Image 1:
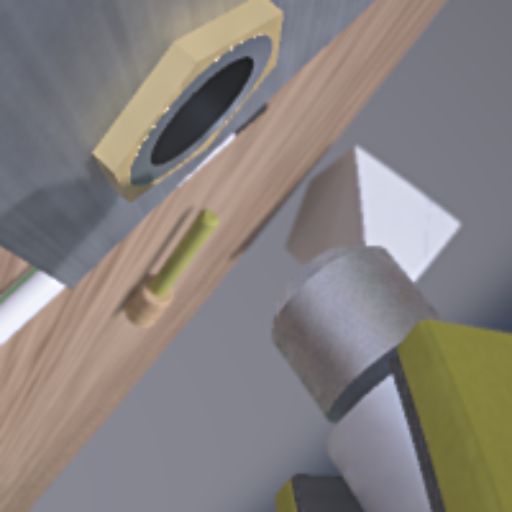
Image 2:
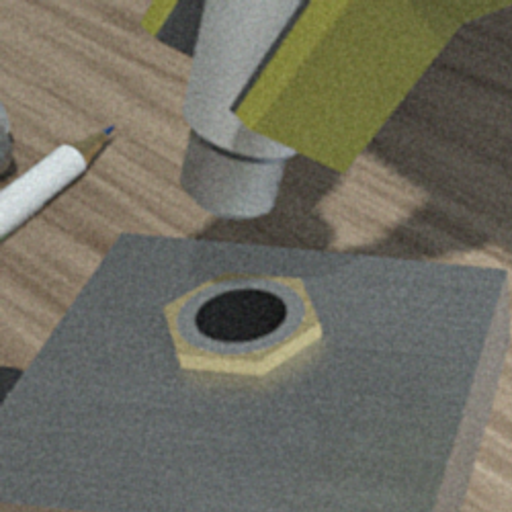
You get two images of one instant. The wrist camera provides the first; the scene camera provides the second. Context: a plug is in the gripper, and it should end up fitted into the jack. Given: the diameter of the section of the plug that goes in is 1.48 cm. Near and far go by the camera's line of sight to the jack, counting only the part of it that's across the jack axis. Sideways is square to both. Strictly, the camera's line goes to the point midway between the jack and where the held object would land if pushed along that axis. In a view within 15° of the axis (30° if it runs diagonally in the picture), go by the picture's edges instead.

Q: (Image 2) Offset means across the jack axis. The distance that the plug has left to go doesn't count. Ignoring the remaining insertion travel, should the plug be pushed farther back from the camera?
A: No.
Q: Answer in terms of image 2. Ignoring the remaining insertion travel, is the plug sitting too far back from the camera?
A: Yes.
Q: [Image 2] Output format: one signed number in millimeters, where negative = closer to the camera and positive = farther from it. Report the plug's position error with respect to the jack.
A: 3.8
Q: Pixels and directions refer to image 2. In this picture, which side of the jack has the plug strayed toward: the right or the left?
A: It has strayed toward the right.
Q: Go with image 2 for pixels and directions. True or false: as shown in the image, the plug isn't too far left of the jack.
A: True
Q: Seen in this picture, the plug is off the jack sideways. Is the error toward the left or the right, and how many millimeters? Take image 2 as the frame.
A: Toward the right, 1.2 mm
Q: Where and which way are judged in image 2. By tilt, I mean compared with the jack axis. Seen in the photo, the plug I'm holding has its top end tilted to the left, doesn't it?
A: No
